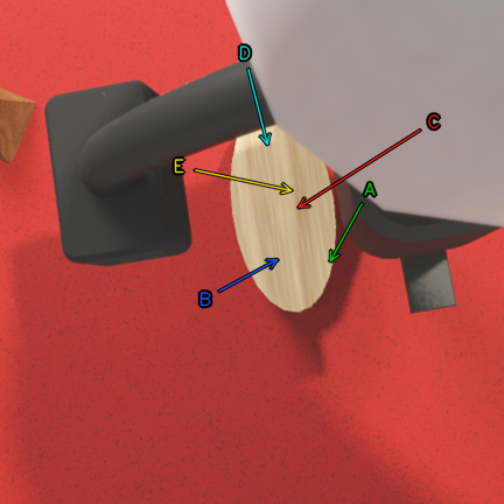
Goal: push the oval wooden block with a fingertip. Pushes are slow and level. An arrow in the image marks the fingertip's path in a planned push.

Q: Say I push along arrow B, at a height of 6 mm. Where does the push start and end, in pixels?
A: From (219, 291) to (277, 259)

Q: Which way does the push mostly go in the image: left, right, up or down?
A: right

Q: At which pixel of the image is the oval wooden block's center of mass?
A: (284, 212)

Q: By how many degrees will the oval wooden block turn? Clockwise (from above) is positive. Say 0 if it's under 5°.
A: -17
